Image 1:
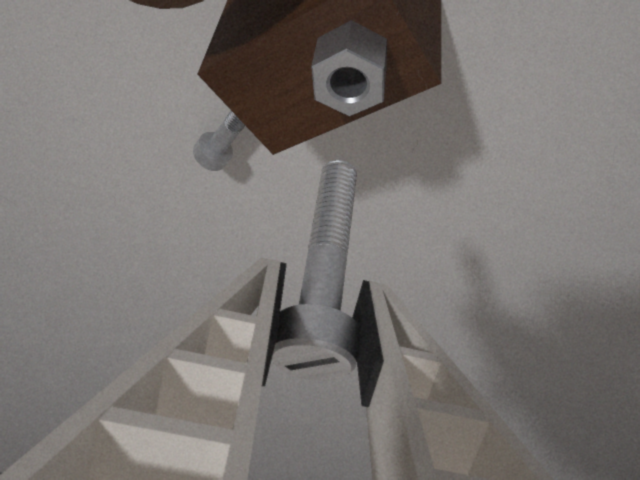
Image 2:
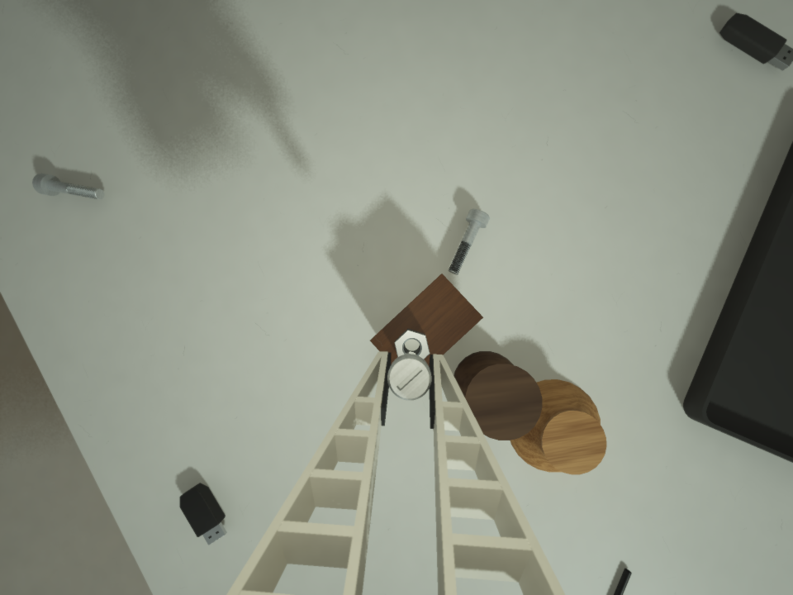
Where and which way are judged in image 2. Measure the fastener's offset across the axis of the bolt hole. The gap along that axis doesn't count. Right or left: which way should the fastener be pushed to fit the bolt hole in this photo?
It should be pushed to the right.
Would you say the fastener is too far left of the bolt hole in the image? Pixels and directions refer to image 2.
Yes
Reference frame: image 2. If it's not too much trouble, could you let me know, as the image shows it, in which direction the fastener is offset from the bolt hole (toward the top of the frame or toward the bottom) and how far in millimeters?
Toward the bottom of the frame, 2.2 mm
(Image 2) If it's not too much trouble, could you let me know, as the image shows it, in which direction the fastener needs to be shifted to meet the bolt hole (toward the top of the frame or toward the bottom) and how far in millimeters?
Toward the top of the frame, 2.2 mm
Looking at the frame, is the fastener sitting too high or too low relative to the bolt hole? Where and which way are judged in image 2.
Too low
